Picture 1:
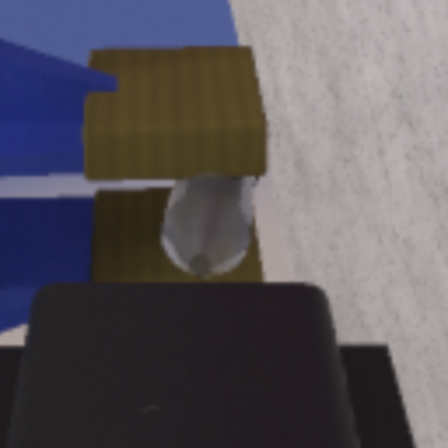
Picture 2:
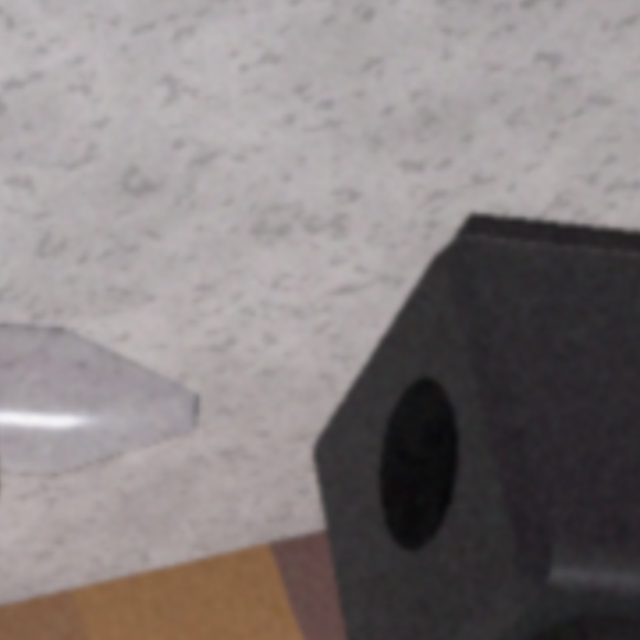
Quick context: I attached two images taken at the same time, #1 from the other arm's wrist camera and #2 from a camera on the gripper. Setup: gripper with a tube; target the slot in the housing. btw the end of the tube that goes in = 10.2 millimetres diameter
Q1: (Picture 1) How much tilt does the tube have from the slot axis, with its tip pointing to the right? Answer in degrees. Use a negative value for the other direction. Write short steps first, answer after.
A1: Tip at (200, 265)
20 mm back along its center line: (211, 202)
If it were straight, that would be at (196, 176)
The difference has a component of 14.6 px to the right
At about 8.1 px/mm, that's 14.6 / 8.1 = 1.8 mm
Its back end leans asin(1.8 / 20) = 5° that way, so its tip points to the left
Answer: -5
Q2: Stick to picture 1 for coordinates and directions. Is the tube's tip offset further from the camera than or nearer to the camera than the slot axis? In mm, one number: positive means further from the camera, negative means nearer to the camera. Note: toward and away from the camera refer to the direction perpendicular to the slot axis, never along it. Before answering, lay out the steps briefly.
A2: Picture 1: tip at (200, 265), slot at (187, 367)
Picture 2: tip at (196, 411), slot at (417, 464)
Let g be the gap along the axis, d the offset away from picture 1's camera, and s the offset to the right in picture 1
s ≈ 1.7 mm
In picture 1 it looks 10.5 mm out along the axis: 0.6 g - 0.8 d + 0.01 s = 10.5
In picture 2 it looks 14.3 mm out along the axis: 0.91 g + 0.35 d + 0.23 s = 14.3
Solving: g = 15.8 mm, d = -1.3 mm
Answer: -1.3
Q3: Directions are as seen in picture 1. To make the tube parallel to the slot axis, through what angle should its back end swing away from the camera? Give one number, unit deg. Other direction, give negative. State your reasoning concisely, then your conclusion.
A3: Tip at (200, 265)
20 mm back along its center line: (211, 202)
If it were straight, that would be at (196, 176)
The difference has a component of 25.1 px further from the camera
At about 7.23 px/mm, that's 25.1 / 7.23 = 3.5 mm
Its back end leans asin(3.5 / 20) = 10° that way, so its tip points nearer to the camera
Answer: -10
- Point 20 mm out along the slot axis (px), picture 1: (184, 255)
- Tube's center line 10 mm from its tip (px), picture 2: (45, 401)
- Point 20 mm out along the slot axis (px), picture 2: (131, 438)
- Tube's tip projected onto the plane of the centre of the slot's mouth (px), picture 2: (421, 432)
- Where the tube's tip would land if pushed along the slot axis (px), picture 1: (204, 355)
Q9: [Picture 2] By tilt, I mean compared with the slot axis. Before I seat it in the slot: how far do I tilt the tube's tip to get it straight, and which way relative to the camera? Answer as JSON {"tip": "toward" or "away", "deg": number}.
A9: {"tip": "away", "deg": 11}
